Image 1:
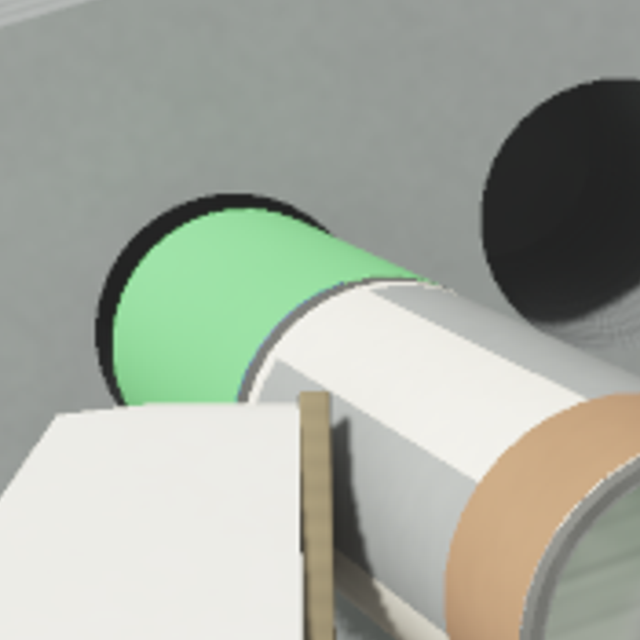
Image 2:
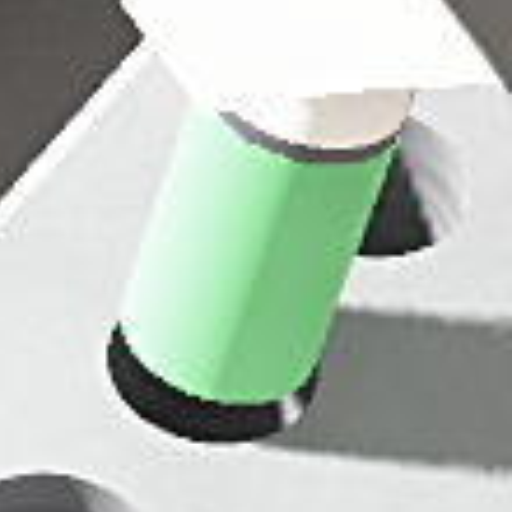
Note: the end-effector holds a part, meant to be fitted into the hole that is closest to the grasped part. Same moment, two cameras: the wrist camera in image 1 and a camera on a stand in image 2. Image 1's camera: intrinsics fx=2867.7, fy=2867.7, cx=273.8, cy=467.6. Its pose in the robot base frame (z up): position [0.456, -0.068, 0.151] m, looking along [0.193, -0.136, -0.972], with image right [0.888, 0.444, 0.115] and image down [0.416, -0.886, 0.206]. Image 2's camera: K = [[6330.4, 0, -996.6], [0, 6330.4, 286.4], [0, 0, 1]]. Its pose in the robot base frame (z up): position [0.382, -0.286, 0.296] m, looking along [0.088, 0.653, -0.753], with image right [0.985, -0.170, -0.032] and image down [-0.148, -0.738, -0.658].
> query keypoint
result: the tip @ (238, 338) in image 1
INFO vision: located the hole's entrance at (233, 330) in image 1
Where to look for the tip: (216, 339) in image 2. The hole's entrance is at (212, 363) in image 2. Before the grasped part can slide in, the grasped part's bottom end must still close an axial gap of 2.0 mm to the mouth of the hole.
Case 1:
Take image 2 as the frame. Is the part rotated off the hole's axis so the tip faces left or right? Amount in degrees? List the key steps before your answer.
Tip at (216, 339)
10 mm back along its center line: (265, 202)
If it were straight, that would be at (238, 213)
The difference has a component of 24.6 px right
At about 19.58 px/mm, that's 24.6 / 19.58 = 1.3 mm
Its back end leans asin(1.3 / 10) = 7° that way, so its tip points left
So: left, 7°
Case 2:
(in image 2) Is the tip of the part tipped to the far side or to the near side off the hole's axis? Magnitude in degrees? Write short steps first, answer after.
If it were straight, the part would be seen about 41° from end-on
It's seen about 49° from end-on
Its back end leans 49 - 41 = 8° to the far side, so its tip points to the near side
So: near side, 8°
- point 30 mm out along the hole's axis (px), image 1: (332, 488)
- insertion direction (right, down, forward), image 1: [-0.11, -0.21, 0.97]
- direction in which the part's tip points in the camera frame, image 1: [-0.29, -0.22, 0.93]
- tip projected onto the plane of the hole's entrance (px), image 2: (212, 363)
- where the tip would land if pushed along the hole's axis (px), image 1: (233, 330)
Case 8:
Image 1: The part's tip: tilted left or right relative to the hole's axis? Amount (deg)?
left, 10°
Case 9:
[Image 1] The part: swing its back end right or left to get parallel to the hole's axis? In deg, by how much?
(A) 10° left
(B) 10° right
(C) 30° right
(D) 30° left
A
